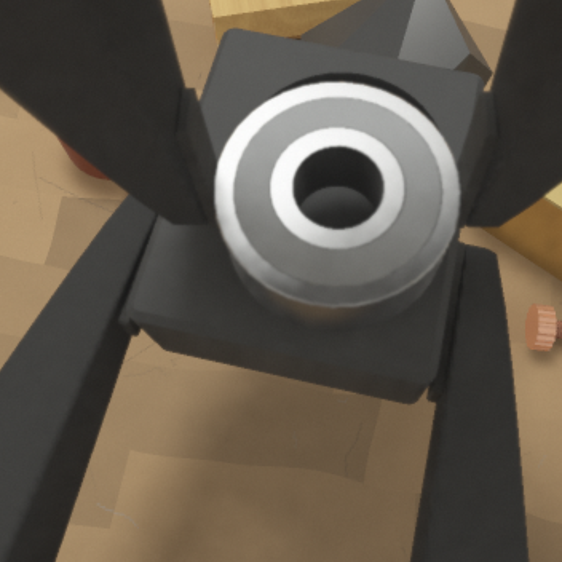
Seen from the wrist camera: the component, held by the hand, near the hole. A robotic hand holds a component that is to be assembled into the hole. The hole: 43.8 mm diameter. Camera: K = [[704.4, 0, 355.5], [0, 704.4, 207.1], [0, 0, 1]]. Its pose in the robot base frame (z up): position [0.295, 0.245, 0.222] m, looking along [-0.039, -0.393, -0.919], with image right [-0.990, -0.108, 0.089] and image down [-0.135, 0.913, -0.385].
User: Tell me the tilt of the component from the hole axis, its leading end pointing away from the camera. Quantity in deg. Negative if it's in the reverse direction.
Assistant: 0
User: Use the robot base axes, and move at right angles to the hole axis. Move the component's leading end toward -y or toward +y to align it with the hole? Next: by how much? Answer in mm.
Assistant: -y, 14.7 mm
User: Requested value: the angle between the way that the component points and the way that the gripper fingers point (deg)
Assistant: 2°
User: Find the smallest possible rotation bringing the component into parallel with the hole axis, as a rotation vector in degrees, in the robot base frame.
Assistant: [0, 1, 0]
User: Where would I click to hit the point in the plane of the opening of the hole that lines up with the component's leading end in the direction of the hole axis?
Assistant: (336, 227)
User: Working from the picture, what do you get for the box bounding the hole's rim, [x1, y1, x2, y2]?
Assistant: [236, 72, 448, 260]
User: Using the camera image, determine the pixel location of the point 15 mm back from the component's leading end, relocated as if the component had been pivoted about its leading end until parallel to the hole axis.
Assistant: (337, 191)
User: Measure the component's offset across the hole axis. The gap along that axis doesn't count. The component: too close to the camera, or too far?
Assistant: Too close
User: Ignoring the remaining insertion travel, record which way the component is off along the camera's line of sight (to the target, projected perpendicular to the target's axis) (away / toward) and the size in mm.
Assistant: Toward, 14.7 mm
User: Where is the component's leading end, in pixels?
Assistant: (336, 224)
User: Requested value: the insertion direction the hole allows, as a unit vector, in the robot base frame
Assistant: [-0.06, 0.01, -1.00]
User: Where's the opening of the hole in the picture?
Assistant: (342, 161)
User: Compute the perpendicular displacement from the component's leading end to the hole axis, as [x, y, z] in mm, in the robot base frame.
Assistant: [0.6, -14.7, -0.2]
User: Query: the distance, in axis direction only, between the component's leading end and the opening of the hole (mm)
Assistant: 1.5 mm
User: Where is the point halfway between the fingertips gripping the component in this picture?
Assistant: (337, 207)
